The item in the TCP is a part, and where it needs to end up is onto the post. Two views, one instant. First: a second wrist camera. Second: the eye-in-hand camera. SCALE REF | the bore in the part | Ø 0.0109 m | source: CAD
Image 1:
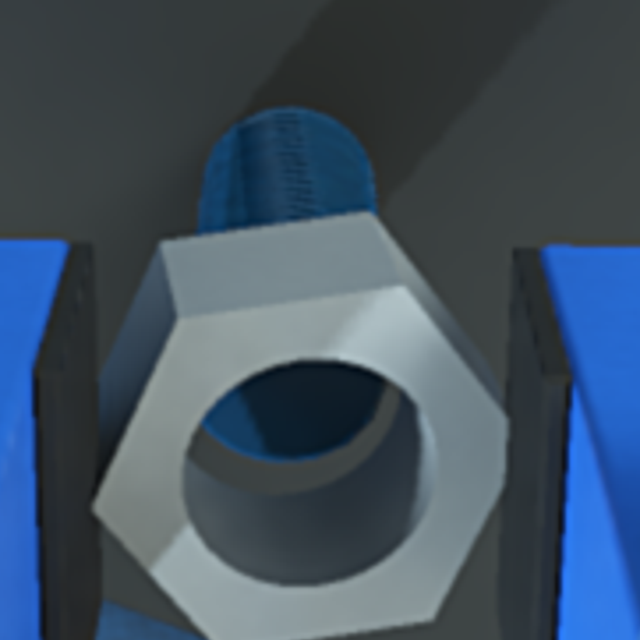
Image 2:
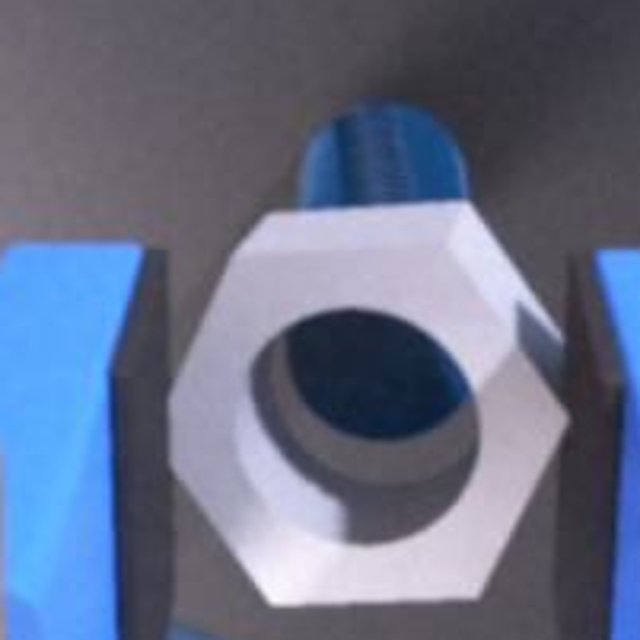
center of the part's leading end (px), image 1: (283, 388)
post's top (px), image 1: (283, 368)
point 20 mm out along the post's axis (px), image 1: (278, 552)
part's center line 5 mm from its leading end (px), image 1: (298, 438)
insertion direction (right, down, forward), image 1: [0.02, -0.38, 0.93]
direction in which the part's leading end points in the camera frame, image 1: [-0.13, -0.45, 0.89]
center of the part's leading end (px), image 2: (384, 374)
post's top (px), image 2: (384, 351)
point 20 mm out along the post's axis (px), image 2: (385, 525)
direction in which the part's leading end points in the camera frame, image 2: [0.16, -0.30, 0.94]
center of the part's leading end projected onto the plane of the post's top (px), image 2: (384, 353)
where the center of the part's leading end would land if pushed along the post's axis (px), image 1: (283, 366)
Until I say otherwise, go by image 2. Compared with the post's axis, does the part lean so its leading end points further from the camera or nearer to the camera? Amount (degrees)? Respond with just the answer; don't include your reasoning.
4.7° further
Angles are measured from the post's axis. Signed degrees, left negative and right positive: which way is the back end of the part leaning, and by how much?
-8.2°
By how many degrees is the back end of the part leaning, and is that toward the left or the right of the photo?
8.2°, toward the left.
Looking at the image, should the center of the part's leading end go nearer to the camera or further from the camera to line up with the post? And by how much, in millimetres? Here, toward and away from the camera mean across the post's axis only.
0 mm
